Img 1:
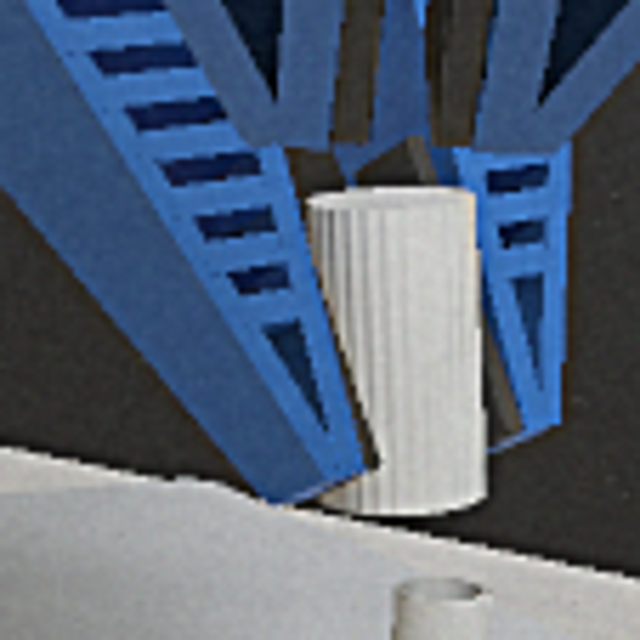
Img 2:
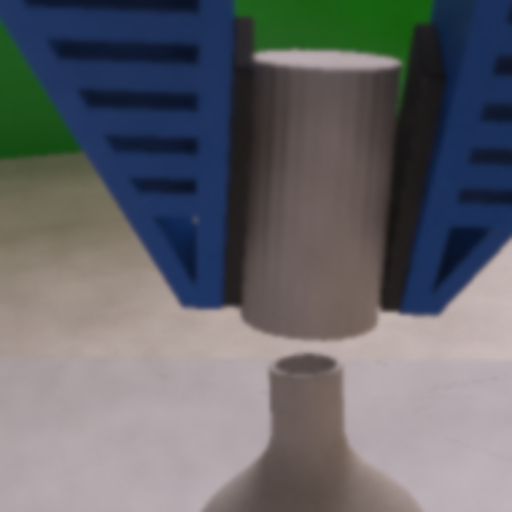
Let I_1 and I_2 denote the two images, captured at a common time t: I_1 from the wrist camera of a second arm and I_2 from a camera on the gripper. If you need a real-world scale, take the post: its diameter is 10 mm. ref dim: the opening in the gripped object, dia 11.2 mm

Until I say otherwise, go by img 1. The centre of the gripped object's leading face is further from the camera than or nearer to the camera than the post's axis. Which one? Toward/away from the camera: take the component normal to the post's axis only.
Further
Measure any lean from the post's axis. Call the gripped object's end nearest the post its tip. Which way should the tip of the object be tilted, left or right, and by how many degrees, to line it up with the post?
Left, 4.4 degrees
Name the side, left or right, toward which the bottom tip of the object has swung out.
right
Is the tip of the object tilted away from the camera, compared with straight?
Yes
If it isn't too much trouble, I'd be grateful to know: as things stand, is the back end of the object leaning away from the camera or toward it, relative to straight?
Toward
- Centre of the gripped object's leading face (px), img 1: (402, 494)
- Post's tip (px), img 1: (442, 588)
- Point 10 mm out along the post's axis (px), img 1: (446, 492)
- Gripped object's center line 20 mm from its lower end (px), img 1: (394, 304)
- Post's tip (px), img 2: (305, 364)
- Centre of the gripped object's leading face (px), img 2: (308, 317)
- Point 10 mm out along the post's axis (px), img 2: (303, 291)
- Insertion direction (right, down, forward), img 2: [0.05, 0.92, 0.39]
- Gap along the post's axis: 9 mm
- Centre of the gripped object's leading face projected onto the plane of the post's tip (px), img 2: (310, 381)
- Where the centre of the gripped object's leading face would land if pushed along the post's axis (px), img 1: (399, 575)
